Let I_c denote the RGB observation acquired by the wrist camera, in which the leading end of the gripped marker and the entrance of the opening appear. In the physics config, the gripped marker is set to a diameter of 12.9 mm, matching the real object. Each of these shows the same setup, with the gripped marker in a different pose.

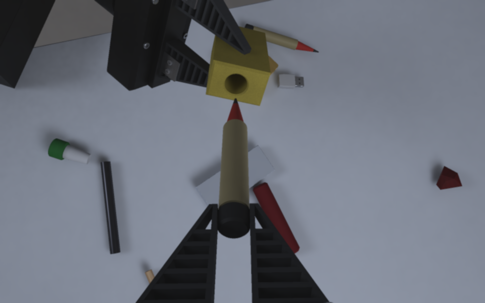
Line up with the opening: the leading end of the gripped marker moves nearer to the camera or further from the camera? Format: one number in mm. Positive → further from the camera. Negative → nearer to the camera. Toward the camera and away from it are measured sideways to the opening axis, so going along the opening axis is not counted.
0.0
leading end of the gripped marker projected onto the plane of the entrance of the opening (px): (235, 84)

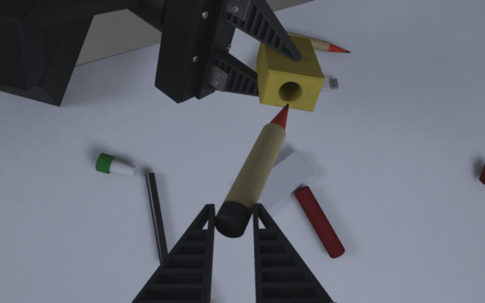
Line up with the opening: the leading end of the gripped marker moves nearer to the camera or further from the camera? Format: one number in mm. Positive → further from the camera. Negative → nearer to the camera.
5.2
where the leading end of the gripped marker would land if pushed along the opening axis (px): (284, 86)

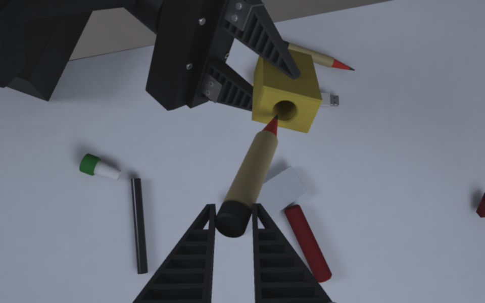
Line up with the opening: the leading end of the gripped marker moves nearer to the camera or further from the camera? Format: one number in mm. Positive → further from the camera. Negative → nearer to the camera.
-2.2
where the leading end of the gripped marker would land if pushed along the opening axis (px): (277, 115)

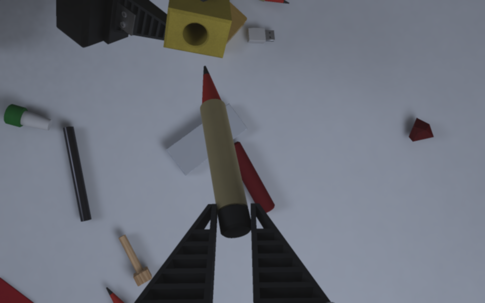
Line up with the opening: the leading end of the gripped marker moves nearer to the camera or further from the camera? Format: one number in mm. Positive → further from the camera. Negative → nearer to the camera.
-4.6
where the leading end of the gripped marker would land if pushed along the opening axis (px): (204, 43)

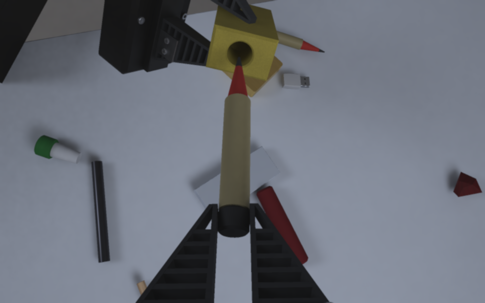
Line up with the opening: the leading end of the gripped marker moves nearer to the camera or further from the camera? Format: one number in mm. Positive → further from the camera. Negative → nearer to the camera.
1.8
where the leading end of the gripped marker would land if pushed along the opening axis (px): (239, 51)

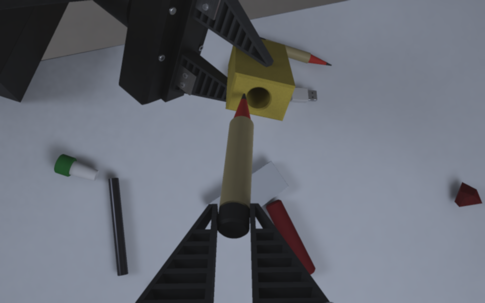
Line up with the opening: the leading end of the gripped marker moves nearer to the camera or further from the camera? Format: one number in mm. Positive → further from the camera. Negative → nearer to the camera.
3.7
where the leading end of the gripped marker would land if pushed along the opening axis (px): (244, 94)

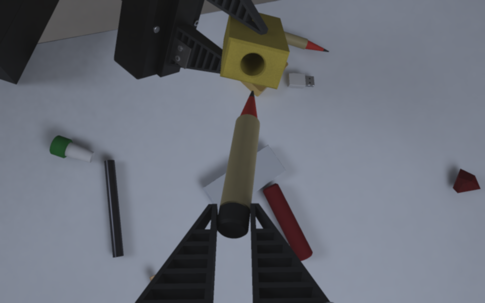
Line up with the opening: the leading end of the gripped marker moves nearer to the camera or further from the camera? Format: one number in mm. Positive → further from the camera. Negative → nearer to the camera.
-11.1
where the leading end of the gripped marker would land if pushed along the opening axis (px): (252, 82)

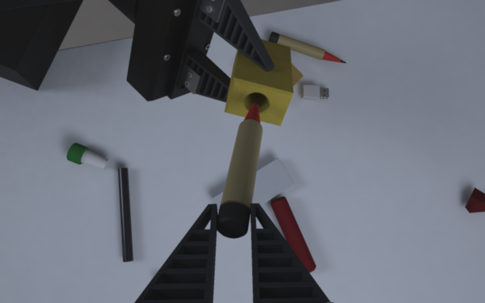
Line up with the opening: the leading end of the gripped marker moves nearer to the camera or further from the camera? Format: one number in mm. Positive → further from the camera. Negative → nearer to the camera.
3.7
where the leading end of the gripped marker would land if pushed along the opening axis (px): (256, 98)
